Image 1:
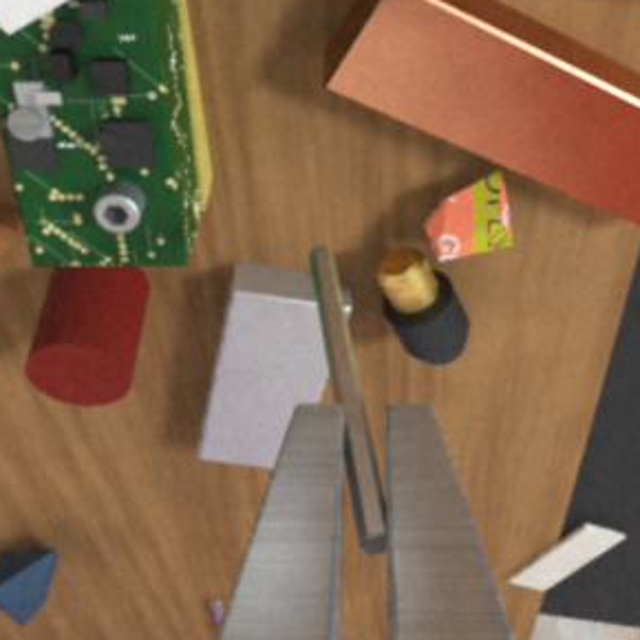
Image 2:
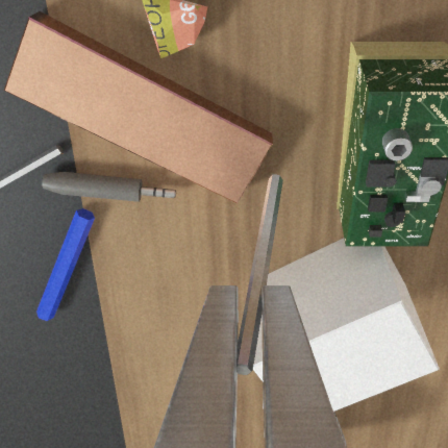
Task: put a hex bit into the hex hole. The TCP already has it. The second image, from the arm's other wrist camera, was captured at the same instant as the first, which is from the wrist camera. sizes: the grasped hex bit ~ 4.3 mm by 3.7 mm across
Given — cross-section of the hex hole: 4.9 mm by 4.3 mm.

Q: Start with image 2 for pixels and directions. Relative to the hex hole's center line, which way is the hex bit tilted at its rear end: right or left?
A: left
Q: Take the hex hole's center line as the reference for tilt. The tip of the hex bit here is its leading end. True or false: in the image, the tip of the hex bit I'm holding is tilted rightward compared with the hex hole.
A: True
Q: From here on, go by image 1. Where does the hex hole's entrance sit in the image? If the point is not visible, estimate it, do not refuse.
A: (116, 215)
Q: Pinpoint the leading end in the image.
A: (320, 253)
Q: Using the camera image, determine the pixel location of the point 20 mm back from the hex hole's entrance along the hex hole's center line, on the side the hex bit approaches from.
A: (92, 276)
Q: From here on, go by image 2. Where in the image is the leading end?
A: (276, 179)
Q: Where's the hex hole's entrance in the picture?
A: (399, 150)
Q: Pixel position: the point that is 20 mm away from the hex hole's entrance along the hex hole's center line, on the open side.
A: (412, 190)
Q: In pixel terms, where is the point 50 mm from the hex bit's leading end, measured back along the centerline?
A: (253, 310)
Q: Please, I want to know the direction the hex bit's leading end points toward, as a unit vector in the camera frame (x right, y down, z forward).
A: [0.14, -0.67, 0.73]
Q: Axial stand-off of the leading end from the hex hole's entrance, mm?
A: 13.9 mm
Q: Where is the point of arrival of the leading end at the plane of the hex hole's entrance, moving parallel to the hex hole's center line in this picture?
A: (274, 152)
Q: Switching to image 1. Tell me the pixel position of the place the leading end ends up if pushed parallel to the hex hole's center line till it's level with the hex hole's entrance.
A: (323, 212)
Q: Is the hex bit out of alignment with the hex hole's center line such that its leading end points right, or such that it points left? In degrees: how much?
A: left, 8 degrees
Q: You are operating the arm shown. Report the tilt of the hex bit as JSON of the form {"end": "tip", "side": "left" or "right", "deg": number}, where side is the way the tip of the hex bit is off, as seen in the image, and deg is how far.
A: {"end": "tip", "side": "left", "deg": 8}
